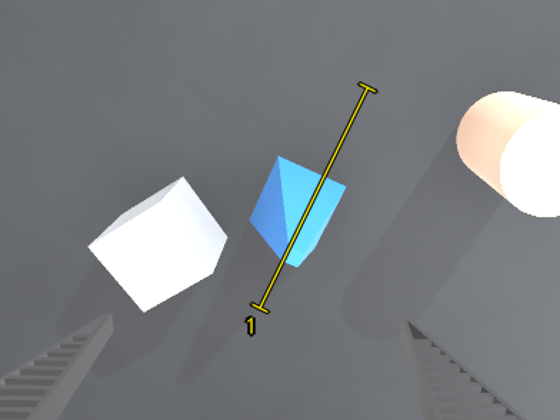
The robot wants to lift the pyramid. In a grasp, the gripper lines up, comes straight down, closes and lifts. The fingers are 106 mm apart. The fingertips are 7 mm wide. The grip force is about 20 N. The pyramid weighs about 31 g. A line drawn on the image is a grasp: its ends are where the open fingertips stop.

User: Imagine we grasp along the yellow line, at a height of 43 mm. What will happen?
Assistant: It's held firmly, and lifts cleanly.
